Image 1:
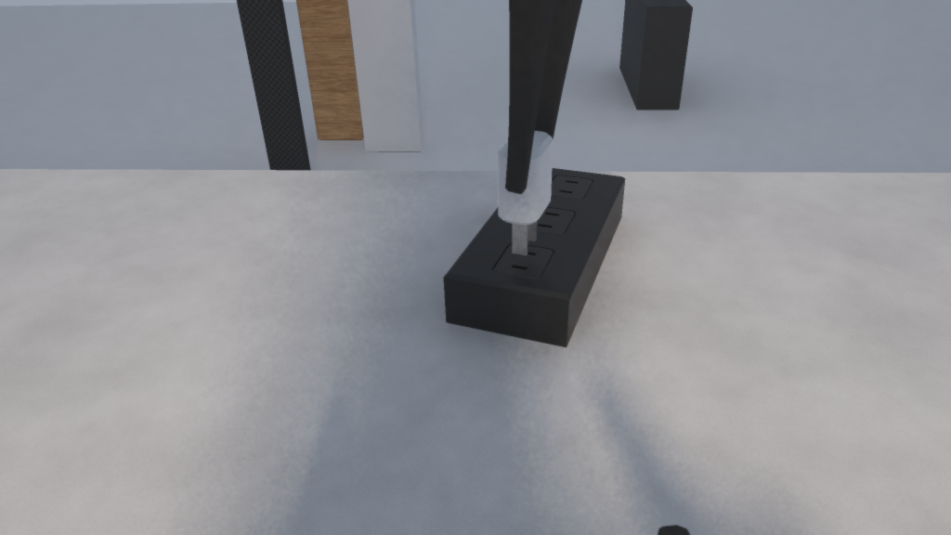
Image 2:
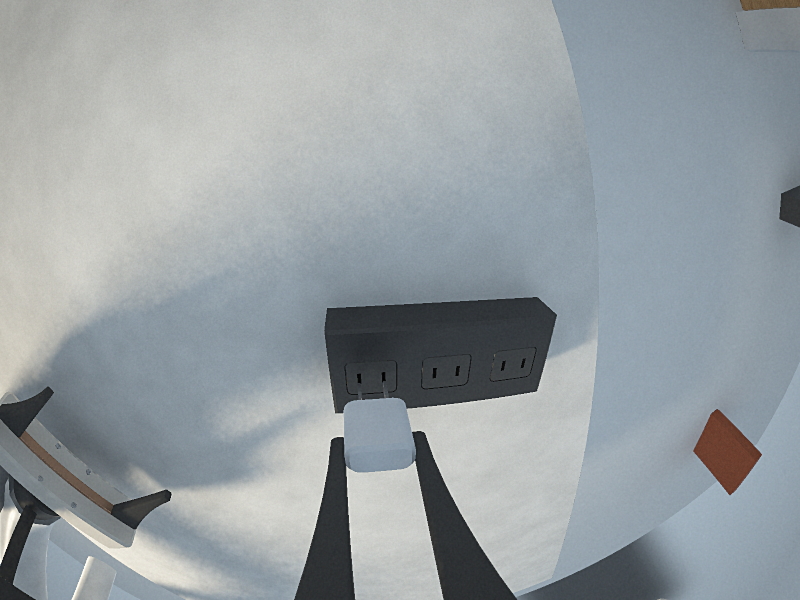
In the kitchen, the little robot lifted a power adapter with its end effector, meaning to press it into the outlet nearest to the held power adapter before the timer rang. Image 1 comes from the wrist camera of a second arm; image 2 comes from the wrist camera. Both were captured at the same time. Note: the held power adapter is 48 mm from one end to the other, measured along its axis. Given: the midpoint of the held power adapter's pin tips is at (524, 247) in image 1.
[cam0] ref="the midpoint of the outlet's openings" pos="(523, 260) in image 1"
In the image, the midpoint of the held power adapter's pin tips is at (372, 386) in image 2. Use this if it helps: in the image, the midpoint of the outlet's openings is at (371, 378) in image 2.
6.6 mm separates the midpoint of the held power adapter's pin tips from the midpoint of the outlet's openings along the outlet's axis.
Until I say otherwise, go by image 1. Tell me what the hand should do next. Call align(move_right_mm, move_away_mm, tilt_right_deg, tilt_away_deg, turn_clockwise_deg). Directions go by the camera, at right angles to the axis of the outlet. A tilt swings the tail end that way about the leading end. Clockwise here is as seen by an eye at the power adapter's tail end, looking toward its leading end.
align(-0.1, 0.2, 0, 0, 0)
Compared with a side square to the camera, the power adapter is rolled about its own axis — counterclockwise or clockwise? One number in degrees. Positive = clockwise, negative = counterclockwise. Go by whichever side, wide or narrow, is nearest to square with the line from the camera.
17
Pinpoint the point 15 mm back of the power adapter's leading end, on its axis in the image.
(524, 216)
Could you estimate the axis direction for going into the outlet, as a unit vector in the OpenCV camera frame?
[0.03, 0.85, 0.52]
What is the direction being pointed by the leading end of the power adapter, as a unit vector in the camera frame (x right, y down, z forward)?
[0.03, 0.85, 0.52]
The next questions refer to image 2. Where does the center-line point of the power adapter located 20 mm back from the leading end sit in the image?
(375, 413)
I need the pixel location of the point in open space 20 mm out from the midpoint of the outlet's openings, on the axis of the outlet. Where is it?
(374, 404)
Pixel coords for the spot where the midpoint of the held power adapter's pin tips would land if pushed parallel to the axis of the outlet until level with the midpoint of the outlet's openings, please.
(371, 378)
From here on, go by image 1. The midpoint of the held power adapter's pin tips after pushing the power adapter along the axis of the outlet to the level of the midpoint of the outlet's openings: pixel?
(524, 260)
